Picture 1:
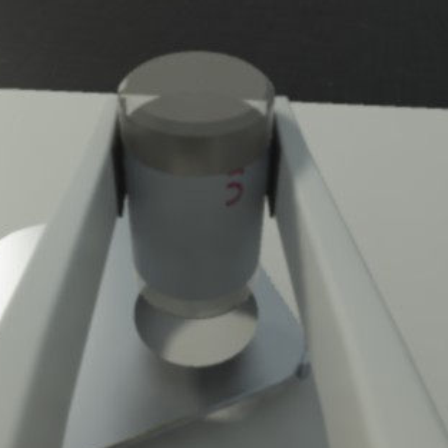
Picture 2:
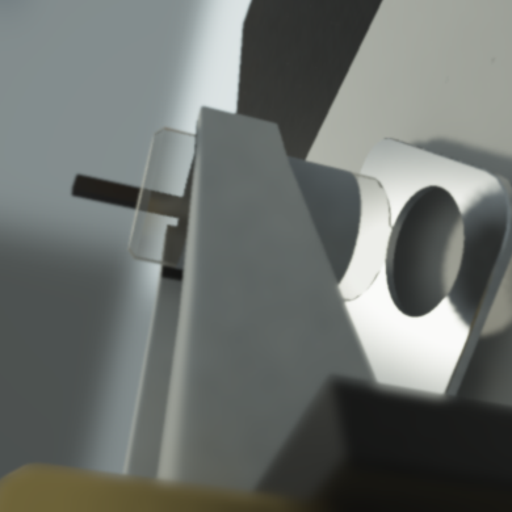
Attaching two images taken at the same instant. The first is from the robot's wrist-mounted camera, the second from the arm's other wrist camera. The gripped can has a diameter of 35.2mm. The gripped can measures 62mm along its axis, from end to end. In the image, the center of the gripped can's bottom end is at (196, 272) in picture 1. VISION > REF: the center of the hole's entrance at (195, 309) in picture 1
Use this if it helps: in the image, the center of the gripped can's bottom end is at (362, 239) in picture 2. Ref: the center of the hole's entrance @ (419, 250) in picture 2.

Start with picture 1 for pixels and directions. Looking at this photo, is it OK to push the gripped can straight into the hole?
Yes. It's lined up and straight, so slide it straight in.
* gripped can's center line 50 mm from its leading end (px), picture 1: (196, 128)
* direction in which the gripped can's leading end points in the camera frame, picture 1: [0.00, 0.81, 0.59]
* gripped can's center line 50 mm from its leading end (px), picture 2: (186, 201)
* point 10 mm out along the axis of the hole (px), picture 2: (387, 243)
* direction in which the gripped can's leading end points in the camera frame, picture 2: [0.96, 0.22, 0.15]
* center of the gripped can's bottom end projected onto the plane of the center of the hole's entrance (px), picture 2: (420, 252)
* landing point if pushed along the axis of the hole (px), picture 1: (196, 312)
